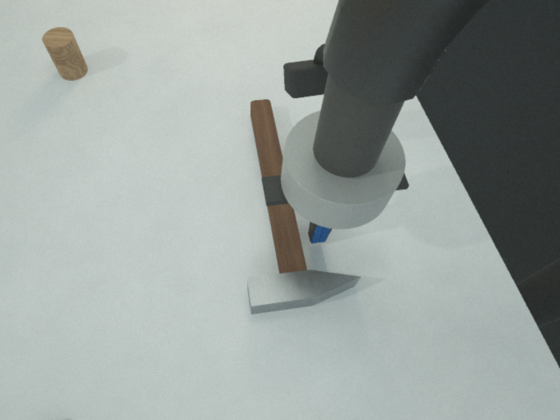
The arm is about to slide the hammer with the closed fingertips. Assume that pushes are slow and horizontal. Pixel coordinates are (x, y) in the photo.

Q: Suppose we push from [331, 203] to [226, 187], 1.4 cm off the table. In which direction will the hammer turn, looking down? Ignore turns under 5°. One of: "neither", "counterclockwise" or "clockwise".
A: counterclockwise
